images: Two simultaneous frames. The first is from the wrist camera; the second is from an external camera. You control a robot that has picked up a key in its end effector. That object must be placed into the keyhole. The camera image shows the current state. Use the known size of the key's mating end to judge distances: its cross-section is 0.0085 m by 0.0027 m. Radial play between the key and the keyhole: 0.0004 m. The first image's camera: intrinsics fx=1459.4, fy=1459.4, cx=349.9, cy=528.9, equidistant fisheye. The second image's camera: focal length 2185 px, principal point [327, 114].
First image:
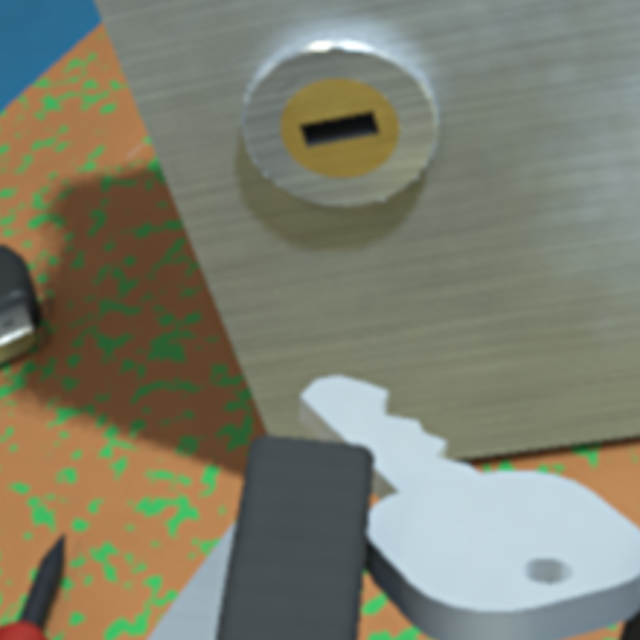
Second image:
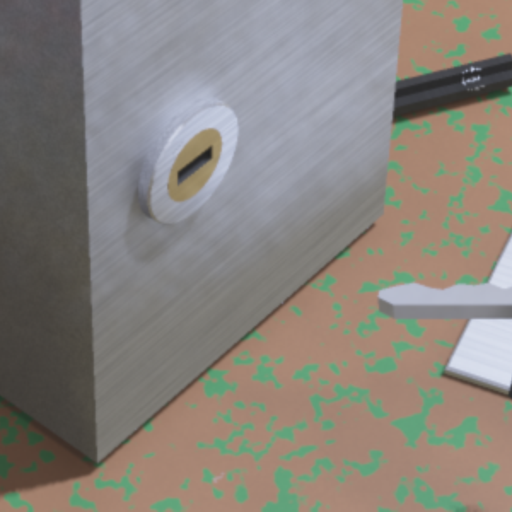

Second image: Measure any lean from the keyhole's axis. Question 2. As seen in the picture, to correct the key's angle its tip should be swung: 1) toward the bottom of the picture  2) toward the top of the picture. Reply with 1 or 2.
2
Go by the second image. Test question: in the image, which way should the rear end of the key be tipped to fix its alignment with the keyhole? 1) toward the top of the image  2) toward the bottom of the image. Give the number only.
2
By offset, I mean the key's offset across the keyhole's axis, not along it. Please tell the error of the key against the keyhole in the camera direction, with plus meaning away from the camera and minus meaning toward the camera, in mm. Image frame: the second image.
+4.0 mm
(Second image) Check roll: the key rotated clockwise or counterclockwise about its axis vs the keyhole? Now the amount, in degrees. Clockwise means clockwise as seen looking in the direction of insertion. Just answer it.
18° clockwise
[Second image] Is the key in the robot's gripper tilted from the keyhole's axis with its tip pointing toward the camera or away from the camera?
Toward
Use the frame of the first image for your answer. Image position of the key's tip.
[327, 390]
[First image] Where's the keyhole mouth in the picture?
[339, 129]
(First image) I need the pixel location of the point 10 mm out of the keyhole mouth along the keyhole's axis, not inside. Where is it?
[334, 174]
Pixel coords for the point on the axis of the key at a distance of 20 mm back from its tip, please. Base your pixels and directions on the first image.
[414, 470]
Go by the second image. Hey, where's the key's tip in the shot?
[379, 300]
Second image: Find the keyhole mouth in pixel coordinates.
[195, 165]
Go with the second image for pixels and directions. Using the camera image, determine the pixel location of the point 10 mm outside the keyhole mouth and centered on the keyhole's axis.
[238, 191]
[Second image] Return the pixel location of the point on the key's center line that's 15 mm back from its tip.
[468, 300]
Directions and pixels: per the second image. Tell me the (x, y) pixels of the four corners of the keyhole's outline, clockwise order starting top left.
[177, 171], [212, 144], [212, 158], [177, 186]
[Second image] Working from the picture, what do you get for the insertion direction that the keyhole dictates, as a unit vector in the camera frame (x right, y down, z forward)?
[-0.78, -0.45, 0.44]
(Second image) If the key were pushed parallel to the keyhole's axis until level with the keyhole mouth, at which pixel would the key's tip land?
[193, 187]
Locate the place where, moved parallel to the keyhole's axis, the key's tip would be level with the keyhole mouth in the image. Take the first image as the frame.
[348, 164]
